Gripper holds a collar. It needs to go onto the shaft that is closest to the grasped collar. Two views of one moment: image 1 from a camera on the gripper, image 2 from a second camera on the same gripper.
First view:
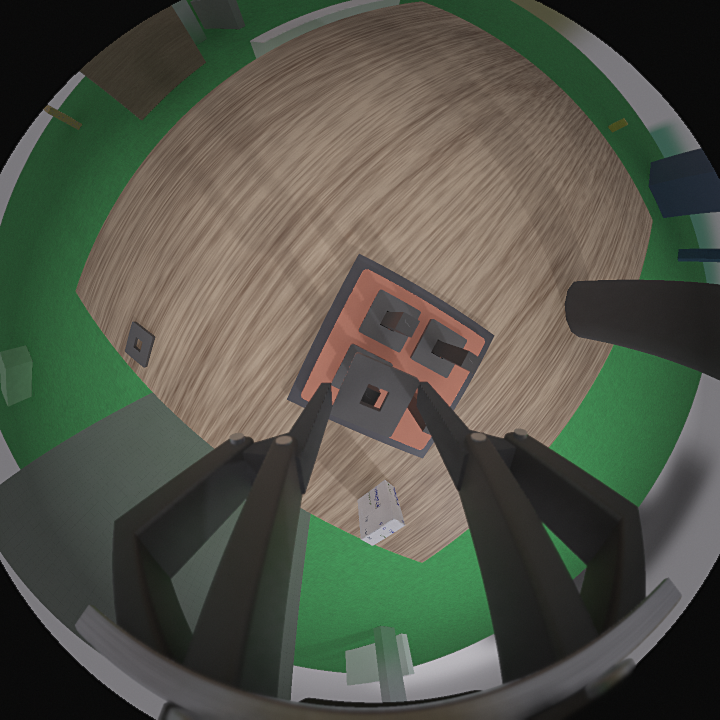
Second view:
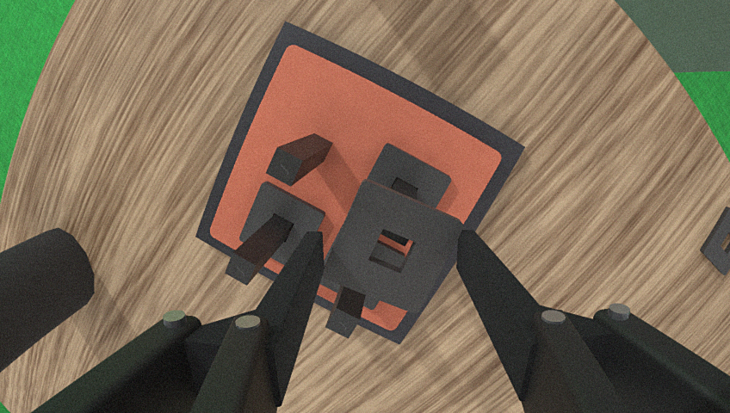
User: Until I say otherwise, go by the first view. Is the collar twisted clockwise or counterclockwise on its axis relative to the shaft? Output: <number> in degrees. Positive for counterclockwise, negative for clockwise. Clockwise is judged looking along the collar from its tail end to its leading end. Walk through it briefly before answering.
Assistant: Across its leading end, its midline runs from (342, 381) to (404, 407)
Matched to the shaft, that would run from (343, 379) to (403, 409)
So it's rolled about 4° counterclockwise
=> 4

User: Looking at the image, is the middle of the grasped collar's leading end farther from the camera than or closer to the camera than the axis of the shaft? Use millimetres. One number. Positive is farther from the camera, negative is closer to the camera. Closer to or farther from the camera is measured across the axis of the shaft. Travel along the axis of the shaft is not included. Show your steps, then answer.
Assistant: The first view: leading end at (374, 395), shaft at (368, 397)
The second view: leading end at (391, 246), shaft at (399, 227)
Let g be the gap along the axis, d the offset away from the first view's camera, and s the offset to the right in the first view
s ≈ 3.4 mm
In the first view it looks -0.6 mm out along the axis: 0.34 g + 0.94 d - 0.03 s = -0.6
In the second view it looks 6.5 mm out along the axis: 0.31 g - 0.89 d + 0.33 s = 6.5
Solving: g = 7.8 mm, d = -3.3 mm
=> -3.3

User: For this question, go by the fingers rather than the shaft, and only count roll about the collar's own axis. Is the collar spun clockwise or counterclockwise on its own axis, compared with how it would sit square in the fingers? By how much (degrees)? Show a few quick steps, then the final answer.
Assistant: Across its leading end, its midline runs from (342, 381) to (404, 407)
Square in the fingers, that would run from (340, 395) to (407, 394)
So it's rolled about 24° clockwise
=> Clockwise, 24°

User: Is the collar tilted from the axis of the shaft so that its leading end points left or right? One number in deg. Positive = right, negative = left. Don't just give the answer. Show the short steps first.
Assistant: Leading end at (374, 395)
10 mm back along its center line: (374, 402)
If it were straight, that would be at (376, 401)
The difference has a component of 1.7 px left
At about 2.04 px/mm, that's 1.7 / 2.04 = 0.8 mm
Its tail end leans asin(0.8 / 10) = 5° that way, so its leading end points right
=> 5
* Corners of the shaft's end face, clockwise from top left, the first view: (364, 385), (380, 393), (372, 409), (355, 401)
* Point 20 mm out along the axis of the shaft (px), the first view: (372, 411)
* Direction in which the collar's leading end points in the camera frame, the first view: [0.03, -0.24, 0.97]
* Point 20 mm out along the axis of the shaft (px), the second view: (397, 248)
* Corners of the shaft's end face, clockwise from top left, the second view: (393, 208), (419, 222), (404, 246), (379, 233)
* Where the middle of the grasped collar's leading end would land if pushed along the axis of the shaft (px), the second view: (392, 238)
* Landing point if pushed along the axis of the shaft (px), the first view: (372, 390)

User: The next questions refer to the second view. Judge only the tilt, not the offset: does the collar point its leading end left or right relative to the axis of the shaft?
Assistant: Left
